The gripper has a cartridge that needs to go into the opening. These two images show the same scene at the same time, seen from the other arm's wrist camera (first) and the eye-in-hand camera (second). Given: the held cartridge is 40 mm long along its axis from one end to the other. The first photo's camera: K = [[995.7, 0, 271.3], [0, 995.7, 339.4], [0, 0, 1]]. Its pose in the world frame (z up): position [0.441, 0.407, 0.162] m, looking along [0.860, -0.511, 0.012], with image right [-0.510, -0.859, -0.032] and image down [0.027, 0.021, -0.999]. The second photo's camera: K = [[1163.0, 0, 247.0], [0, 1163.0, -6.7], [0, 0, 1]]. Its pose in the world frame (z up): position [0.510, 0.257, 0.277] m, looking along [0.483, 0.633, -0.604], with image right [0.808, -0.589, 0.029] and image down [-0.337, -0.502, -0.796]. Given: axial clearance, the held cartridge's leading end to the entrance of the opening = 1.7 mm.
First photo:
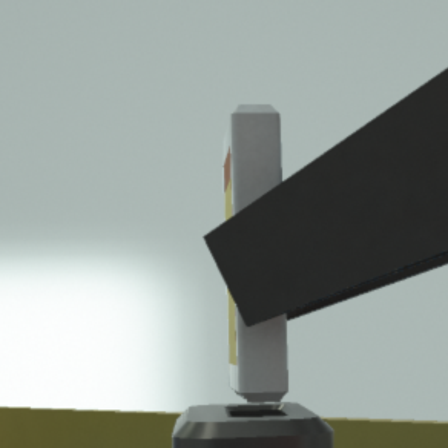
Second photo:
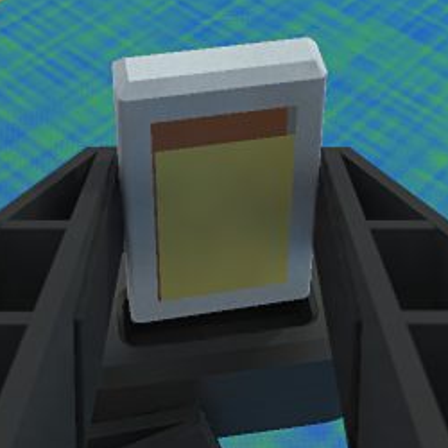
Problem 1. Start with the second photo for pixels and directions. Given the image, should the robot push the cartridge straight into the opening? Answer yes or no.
Yes. It's lined up and straight, so slide it straight in.

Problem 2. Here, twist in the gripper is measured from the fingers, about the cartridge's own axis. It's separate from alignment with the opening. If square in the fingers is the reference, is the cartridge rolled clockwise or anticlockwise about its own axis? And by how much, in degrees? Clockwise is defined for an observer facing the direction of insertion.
10° anticlockwise
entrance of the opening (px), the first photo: (259, 410)
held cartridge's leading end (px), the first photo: (257, 398)
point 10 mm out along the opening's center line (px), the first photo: (257, 341)
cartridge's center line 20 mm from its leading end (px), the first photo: (253, 260)
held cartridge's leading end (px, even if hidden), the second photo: (218, 296)
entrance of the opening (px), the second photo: (217, 306)
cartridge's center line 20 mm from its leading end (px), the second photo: (218, 188)
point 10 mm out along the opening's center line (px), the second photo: (217, 255)
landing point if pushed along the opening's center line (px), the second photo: (218, 304)
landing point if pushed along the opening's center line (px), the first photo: (257, 410)

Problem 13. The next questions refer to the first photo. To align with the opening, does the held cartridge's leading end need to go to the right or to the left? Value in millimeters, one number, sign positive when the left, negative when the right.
-0.2
